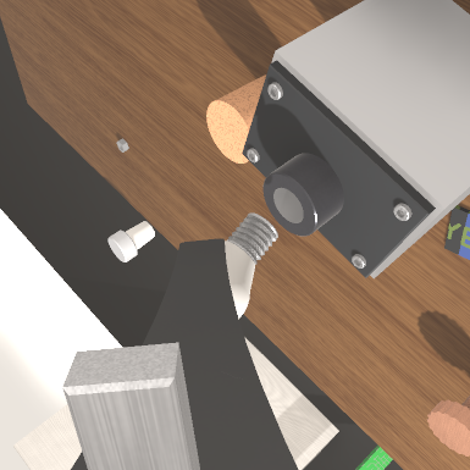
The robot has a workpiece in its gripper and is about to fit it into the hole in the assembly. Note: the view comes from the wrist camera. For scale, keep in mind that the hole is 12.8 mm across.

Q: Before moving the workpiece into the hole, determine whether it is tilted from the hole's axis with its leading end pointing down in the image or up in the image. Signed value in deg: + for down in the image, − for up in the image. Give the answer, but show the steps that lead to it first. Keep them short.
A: Leading end at [263, 225]
10 mm back along its center line: [243, 249]
If it were straight, that would be at [240, 242]
The difference has a component of 7.8 px down in the image
At about 3.32 px/mm, that's 7.8 / 3.32 = 2.3 mm
Its tail end leans asin(2.3 / 10) = 13° that way, so its leading end points up in the image
Answer: -13
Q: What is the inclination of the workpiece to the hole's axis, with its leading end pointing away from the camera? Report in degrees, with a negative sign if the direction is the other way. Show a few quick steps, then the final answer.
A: If it were straight, the workpiece would be seen about 60° from end-on
It's seen about 71° from end-on
Its tail end leans 71 - 60 = 11° away from the camera, so its leading end points towards the camera
Answer: -11
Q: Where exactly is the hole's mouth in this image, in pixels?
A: [288, 205]
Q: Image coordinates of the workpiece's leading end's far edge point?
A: [258, 228]
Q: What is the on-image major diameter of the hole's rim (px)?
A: 41
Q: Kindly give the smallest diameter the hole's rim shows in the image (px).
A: 23
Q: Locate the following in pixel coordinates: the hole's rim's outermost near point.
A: [297, 198]
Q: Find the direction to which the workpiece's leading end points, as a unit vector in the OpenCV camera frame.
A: [0.62, -0.76, 0.19]
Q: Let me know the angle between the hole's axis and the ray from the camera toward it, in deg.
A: 57
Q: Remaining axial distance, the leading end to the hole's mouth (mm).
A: 11.3 mm
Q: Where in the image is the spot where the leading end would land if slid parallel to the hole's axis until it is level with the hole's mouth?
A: [289, 206]
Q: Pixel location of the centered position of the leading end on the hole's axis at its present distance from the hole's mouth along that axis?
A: [262, 224]
